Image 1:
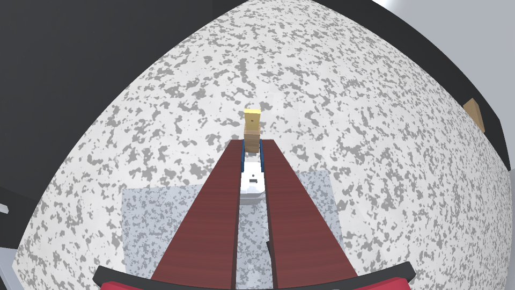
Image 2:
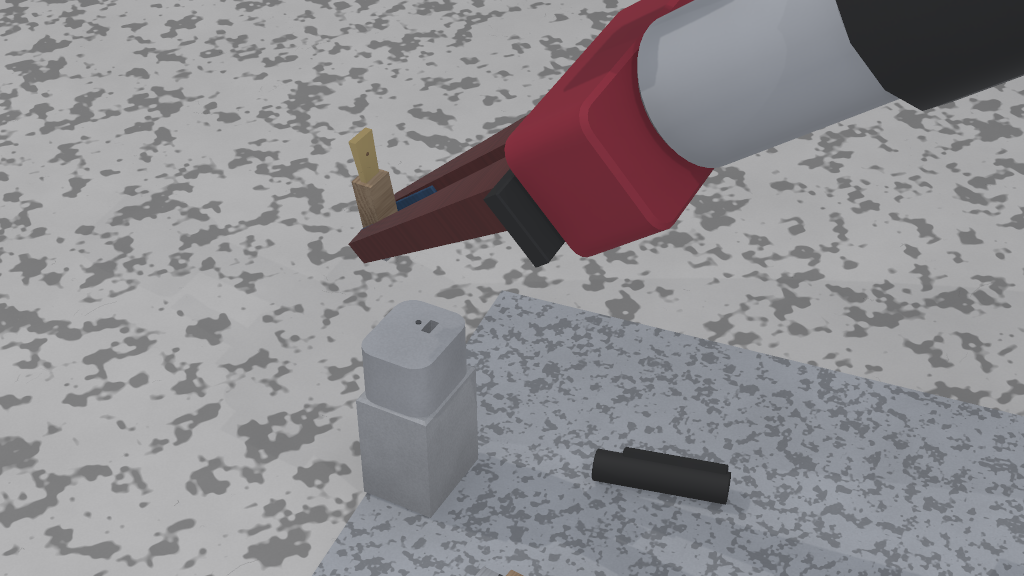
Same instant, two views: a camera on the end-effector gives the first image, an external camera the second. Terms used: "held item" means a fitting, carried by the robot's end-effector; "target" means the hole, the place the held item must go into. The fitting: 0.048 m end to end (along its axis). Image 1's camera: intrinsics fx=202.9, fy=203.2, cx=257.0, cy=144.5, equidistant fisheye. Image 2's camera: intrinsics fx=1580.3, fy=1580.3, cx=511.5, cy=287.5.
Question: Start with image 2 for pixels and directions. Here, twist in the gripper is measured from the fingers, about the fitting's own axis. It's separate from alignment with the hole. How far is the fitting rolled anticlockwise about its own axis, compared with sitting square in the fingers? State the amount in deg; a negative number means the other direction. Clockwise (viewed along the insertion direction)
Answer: -5
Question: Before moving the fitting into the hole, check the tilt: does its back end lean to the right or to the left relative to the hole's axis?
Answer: Left
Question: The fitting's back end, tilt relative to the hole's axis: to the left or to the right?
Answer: Left
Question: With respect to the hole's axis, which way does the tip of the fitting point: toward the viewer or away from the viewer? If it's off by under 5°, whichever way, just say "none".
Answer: none
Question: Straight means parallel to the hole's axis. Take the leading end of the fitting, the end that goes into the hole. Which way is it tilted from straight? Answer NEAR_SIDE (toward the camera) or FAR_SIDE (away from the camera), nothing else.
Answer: FAR_SIDE
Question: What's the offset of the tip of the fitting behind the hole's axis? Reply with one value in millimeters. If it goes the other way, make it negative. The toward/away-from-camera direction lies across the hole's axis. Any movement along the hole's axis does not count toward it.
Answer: 3.9
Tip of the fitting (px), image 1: [252, 154]
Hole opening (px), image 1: [253, 181]
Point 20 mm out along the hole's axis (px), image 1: [256, 174]
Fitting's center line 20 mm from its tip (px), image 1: [252, 139]
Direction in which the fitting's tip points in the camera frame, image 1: [-0.02, 0.50, 0.87]
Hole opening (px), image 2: [430, 326]
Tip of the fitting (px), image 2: [389, 255]
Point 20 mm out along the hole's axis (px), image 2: [427, 279]
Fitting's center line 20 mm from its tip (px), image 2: [377, 207]
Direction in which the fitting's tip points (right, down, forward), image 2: [0.14, 0.76, 0.64]
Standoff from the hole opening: 27.6 mm
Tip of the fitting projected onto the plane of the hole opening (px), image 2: [393, 321]
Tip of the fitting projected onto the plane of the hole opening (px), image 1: [248, 166]
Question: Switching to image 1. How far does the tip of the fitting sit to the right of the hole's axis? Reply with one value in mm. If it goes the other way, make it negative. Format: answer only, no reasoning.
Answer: -7.4
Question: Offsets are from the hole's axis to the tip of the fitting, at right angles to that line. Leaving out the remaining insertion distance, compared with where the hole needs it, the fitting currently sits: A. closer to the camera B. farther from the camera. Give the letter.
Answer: B
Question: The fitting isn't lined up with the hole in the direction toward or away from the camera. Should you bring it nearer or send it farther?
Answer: Nearer
